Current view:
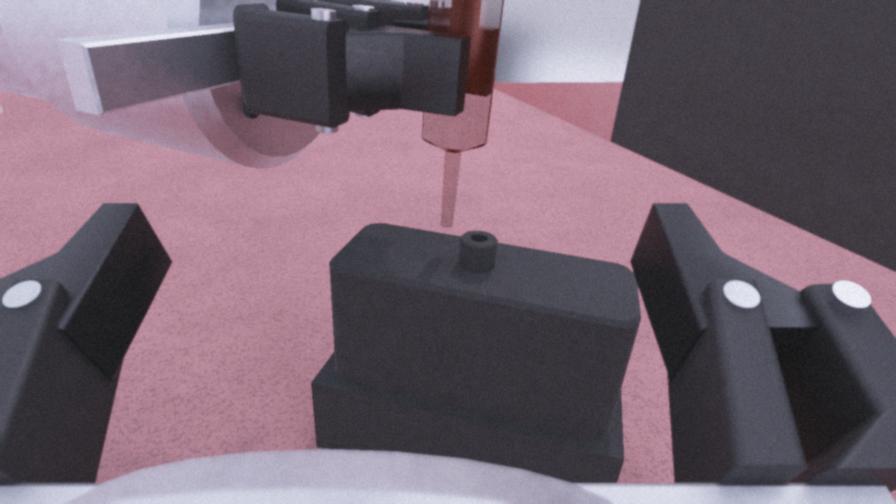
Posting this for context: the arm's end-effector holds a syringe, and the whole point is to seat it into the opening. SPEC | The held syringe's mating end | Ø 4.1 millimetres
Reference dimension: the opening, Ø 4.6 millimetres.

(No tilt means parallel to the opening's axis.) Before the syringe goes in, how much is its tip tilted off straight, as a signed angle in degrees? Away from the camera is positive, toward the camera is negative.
+2°

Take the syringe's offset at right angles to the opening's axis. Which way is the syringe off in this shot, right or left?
It's off to the left.

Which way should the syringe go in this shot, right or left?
It should go right.

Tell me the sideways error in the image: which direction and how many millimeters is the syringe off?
Left, 8.9 mm

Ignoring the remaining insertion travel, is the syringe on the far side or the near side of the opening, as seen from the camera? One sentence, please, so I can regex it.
It is on the far side.

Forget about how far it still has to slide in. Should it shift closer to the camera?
Yes
